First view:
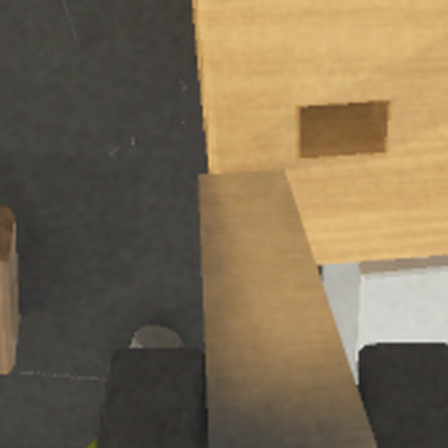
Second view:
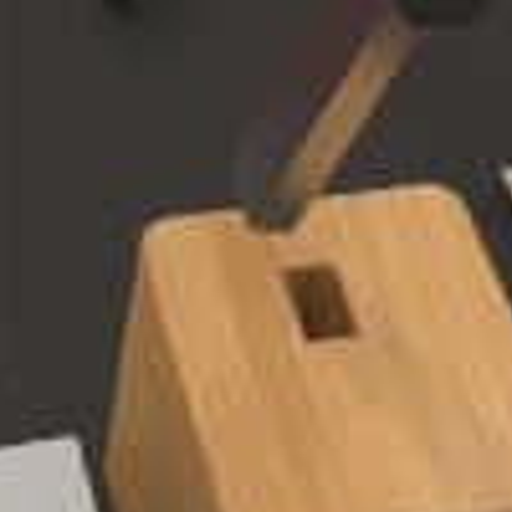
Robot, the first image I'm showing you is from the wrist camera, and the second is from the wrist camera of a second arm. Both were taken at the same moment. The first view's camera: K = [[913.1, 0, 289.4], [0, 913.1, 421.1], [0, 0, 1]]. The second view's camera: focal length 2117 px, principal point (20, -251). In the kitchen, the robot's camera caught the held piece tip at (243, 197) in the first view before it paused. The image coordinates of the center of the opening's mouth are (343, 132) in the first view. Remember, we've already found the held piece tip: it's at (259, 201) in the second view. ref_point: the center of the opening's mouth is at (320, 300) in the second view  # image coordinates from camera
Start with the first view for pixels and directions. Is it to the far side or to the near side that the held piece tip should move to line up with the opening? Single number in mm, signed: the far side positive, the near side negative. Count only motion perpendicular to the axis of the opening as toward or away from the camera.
-2.5

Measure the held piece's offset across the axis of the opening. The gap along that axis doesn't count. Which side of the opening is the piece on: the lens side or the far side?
the far side

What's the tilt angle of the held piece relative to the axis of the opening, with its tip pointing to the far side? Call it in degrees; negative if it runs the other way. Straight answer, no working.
16

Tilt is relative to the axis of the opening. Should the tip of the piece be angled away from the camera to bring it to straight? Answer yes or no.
no

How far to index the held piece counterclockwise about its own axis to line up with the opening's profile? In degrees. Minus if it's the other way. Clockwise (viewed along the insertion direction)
0

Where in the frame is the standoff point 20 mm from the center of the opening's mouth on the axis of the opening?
(372, 226)

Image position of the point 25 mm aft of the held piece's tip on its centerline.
(256, 273)

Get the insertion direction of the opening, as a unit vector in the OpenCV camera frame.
[-0.12, -0.73, 0.67]

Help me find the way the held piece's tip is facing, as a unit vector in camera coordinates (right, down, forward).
[-0.10, -0.51, 0.85]

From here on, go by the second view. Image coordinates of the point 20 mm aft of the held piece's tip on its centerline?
(321, 100)

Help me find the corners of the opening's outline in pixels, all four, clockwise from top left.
(281, 269), (332, 262), (359, 333), (307, 340)

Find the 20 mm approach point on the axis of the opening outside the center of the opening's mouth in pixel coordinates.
(344, 205)

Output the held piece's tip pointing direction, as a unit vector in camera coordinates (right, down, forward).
[-0.34, 0.76, 0.55]

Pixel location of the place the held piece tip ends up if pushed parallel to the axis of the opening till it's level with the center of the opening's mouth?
(254, 224)

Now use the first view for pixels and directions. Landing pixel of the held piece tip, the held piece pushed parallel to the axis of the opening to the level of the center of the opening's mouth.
(239, 175)

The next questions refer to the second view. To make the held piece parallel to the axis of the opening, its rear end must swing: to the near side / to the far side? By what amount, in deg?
9 degrees to the near side
